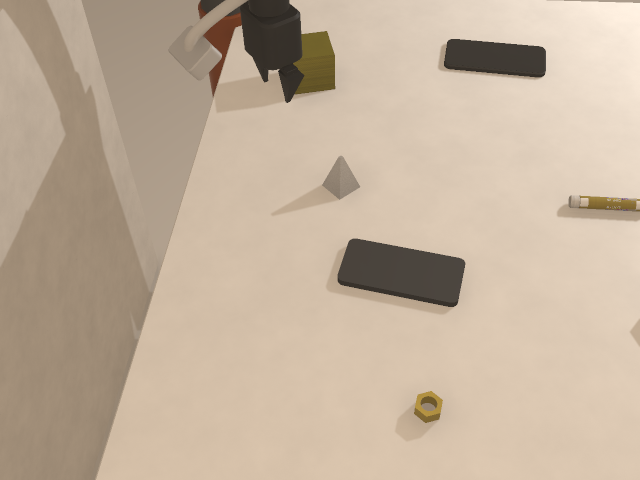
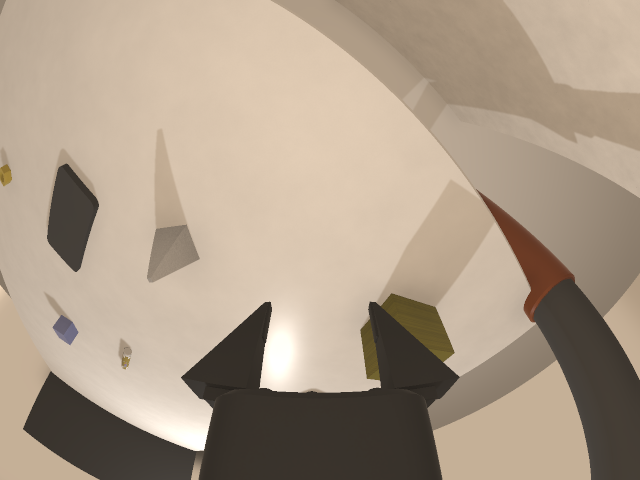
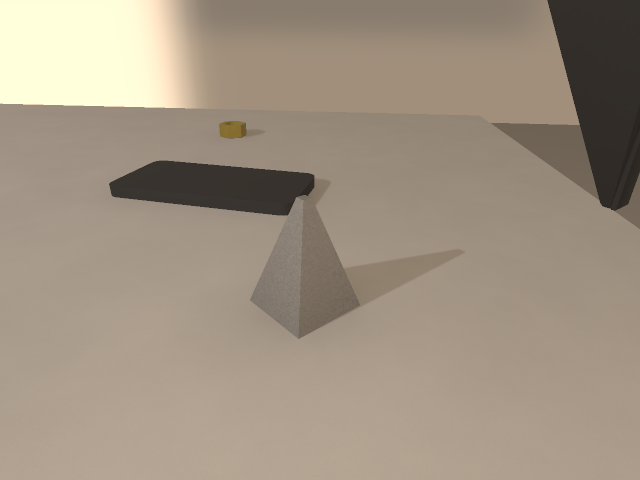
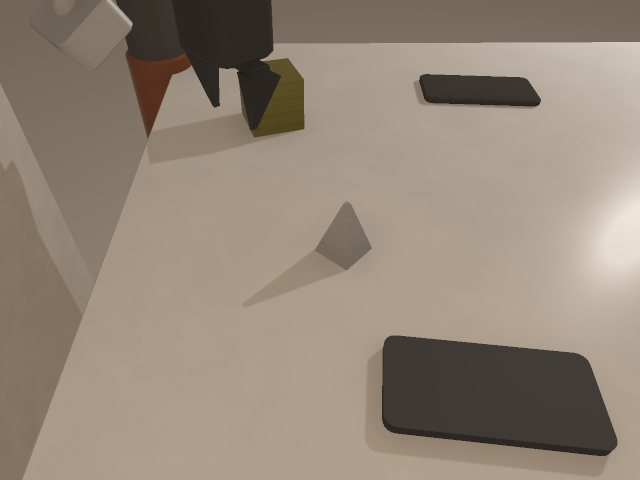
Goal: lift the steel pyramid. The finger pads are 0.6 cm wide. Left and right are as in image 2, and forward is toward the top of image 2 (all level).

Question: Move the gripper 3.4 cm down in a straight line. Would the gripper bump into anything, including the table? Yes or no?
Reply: No
